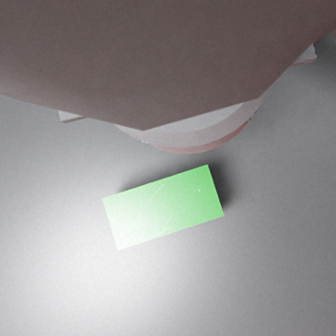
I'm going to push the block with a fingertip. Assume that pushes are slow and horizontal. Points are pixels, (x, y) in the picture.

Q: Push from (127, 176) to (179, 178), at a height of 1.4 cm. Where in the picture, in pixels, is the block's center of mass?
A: (166, 204)

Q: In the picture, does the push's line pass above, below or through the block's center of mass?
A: Above it

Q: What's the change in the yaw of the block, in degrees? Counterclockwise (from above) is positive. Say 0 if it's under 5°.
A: -8
